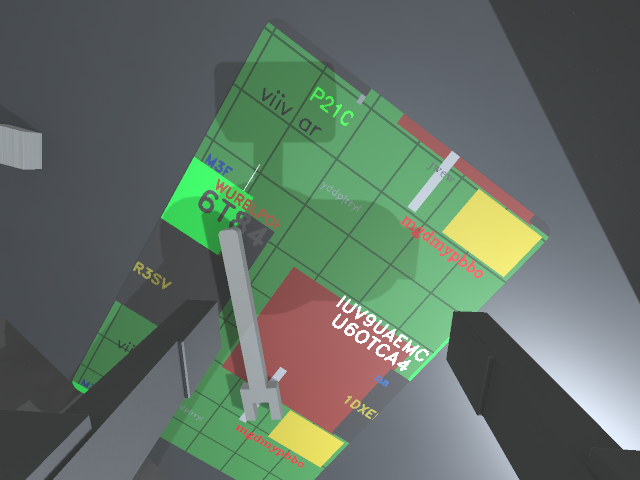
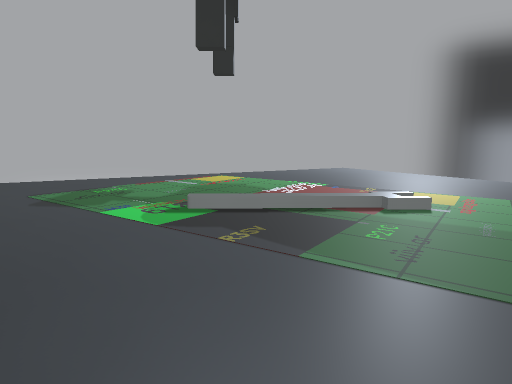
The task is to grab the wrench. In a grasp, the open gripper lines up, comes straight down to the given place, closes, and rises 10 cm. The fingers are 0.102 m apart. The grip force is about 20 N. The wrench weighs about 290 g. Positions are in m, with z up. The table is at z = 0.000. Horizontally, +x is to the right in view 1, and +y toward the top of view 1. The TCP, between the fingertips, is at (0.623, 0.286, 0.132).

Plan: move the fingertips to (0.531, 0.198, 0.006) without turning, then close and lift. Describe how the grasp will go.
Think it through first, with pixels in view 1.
Open fingertips: (185, 332) and (289, 337)
Their height above the table: 0.006 m
Way in: clear.
The fingers overlap it by 0.004 m from their tips.
Width at the pads: 0.017 m
Once gripped, the pads press on it head-on.
Weight: about 290 g
Center of mass: (250, 339), 0.005 m horizontally from the middle of where it's gripped
The pads can hold that.
Answer: It's held firmly, and lifts cleanly.
